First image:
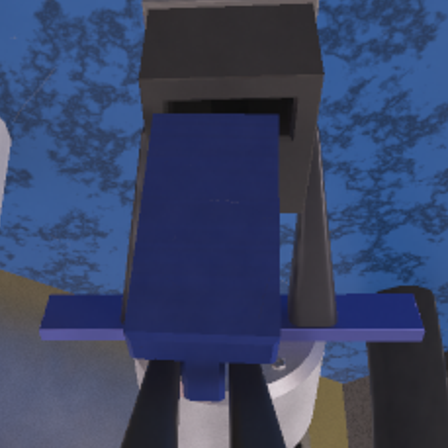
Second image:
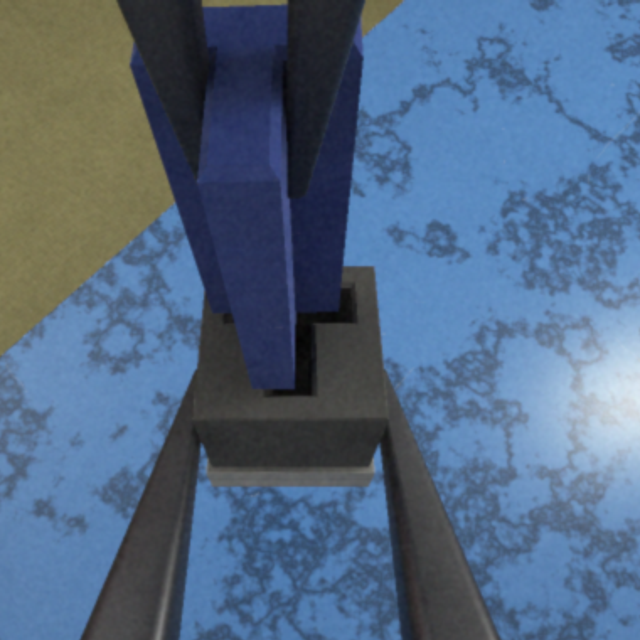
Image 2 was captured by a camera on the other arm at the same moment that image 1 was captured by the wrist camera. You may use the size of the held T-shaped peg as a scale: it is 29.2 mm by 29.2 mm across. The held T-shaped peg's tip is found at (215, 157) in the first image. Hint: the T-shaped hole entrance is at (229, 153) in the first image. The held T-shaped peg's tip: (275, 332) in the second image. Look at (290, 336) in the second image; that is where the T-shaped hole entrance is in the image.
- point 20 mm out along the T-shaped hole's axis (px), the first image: (229, 208)
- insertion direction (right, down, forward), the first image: [0.04, -0.83, 0.56]
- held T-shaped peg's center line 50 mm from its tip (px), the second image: (253, 158)
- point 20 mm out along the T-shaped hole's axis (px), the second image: (290, 280)
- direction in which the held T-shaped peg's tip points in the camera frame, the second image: [0.03, 0.37, 0.93]
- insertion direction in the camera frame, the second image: [0.00, 0.45, 0.90]
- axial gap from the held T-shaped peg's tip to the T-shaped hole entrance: 1 mm
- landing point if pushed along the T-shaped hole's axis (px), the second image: (275, 335)
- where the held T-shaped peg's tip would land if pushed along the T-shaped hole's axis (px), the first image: (215, 153)
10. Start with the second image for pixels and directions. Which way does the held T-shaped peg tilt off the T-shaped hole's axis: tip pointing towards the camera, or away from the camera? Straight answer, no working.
away
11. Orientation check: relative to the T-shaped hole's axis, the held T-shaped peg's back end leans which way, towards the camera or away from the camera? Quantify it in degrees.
towards, 5°
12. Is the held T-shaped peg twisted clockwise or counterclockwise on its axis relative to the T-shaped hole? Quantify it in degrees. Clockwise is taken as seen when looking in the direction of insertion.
clockwise, 1°
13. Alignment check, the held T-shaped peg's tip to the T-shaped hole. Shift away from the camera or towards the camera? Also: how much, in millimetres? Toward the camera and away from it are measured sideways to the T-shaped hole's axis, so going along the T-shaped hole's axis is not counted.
0 mm
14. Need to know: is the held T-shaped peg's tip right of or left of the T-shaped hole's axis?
left
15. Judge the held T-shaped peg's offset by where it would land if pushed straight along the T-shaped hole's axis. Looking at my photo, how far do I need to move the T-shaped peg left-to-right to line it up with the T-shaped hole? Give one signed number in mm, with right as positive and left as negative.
+4 mm
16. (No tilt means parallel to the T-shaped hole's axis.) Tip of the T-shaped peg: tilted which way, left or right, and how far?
2° to the right
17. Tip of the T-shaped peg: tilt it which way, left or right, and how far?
2° to the left
